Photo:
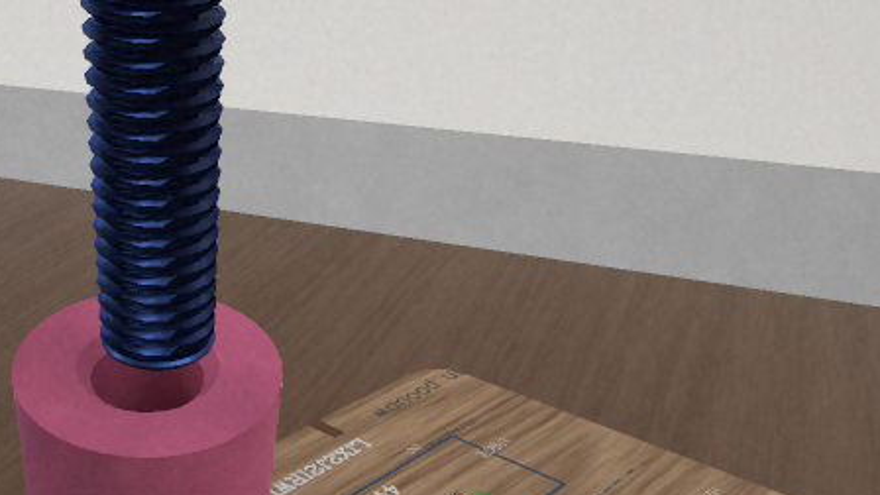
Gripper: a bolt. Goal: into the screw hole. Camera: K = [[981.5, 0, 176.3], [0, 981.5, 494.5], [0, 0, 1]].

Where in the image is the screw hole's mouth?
(147, 365)
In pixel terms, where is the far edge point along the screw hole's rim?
(147, 331)
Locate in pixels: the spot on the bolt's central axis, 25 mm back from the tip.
(153, 30)
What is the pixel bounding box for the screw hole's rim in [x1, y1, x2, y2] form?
[90, 331, 205, 402]
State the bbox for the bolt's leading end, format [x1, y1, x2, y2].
[102, 311, 213, 372]
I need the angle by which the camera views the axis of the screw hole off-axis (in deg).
52.4 degrees
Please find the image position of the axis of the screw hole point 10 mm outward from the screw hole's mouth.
(145, 271)
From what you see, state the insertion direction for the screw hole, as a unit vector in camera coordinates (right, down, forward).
[-0.01, 0.71, 0.71]
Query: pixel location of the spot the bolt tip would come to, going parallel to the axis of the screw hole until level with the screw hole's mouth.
(158, 392)
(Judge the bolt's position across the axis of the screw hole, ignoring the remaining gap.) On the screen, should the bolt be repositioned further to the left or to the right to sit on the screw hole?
It should be repositioned further to the left.
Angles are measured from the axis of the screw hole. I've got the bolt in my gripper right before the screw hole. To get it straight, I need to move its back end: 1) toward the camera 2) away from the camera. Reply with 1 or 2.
1
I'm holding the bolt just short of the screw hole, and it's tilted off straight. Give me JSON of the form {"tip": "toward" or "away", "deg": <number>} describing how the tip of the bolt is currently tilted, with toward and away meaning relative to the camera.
{"tip": "toward", "deg": 3.3}
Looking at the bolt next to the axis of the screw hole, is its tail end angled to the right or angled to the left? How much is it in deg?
Left, 0.3 degrees
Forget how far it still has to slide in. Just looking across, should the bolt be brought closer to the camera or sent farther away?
farther away
